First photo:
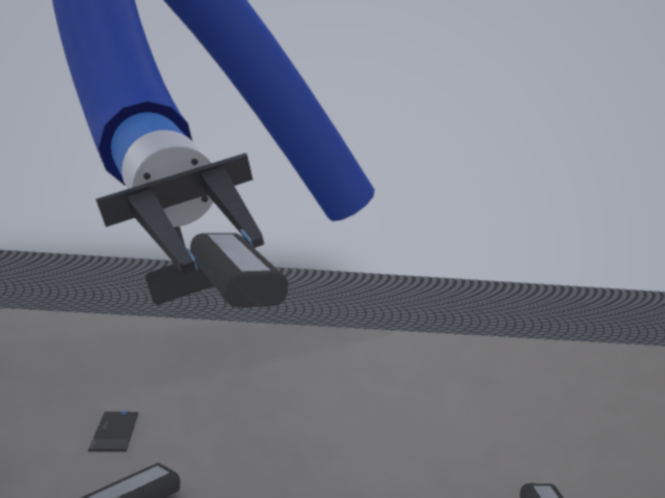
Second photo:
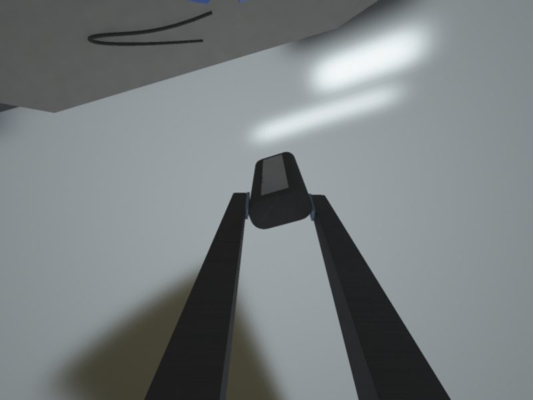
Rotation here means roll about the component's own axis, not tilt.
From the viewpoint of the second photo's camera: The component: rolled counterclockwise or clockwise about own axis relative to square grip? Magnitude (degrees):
counterclockwise, 19°
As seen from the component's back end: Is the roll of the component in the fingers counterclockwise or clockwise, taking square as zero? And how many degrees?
counterclockwise, 19°
